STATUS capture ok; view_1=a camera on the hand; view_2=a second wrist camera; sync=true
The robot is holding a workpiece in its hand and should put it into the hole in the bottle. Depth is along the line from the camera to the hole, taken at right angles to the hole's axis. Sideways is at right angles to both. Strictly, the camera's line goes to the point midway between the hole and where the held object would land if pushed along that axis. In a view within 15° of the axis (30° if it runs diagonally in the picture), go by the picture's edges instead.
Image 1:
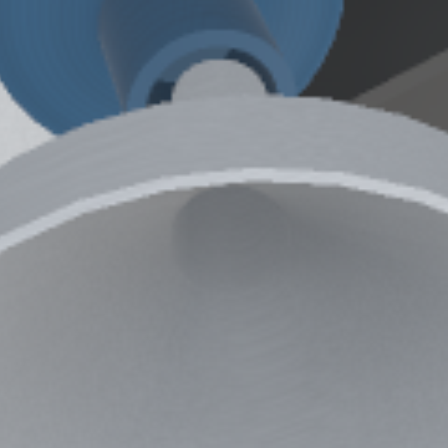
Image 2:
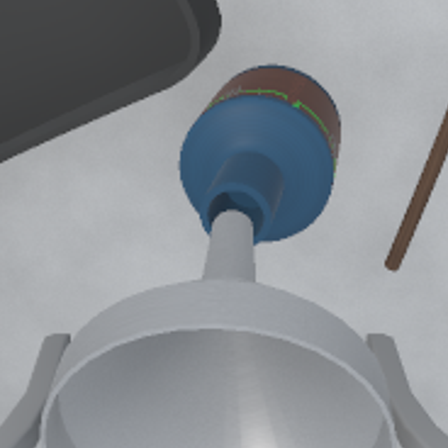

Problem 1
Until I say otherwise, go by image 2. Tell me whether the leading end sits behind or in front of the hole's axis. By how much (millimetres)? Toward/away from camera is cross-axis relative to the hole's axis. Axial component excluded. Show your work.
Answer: Image 2: leading end at x=232, y=228, hole at x=235, y=216
Image 1: leading end at x=219, y=103, hole at x=212, y=108
Let g be the gap along the axis, d the offset away from image 2's camera, and s the offset to the right in image 2
s ≈ 0.5 mm
In image 2 it looks 2.7 mm out along the axis: 0.47 g + 0.88 d = 2.7
In image 1 it looks -0.2 mm out along the axis: 0.49 g - 0.66 d - 0.56 s = -0.2
Solving: g = 2.5 mm, d = 1.7 mm
=> Behind, 1.7 mm

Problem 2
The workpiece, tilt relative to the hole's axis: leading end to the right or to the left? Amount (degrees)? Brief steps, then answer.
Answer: Leading end at x=232, y=228
50 mm back along its center line: x=223, y=373
If it were straight, that would be at x=176, y=355
The difference has a component of 49.9 px to the right
At about 5.7 px/mm, that's 49.9 / 5.7 = 8.8 mm
Its tail end leans asin(8.8 / 50) = 10° that way, so its leading end points to the left
=> Left, 10°

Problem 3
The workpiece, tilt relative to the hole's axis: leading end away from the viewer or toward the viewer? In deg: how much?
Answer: 0°

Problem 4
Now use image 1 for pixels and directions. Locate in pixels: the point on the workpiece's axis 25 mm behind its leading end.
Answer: x=228, y=222

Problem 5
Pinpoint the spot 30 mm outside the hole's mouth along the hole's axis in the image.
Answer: x=280, y=269

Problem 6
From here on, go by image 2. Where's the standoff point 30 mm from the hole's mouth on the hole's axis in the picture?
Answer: x=206, y=281

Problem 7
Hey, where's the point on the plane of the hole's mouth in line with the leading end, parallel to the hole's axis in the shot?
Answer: x=234, y=223

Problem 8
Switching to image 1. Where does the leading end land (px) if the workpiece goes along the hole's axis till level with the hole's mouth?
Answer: x=214, y=91

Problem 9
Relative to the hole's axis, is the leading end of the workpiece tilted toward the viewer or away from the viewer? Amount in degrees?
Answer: Away, 7°

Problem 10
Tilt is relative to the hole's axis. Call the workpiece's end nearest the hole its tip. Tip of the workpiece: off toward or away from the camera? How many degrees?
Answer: Away, 7°
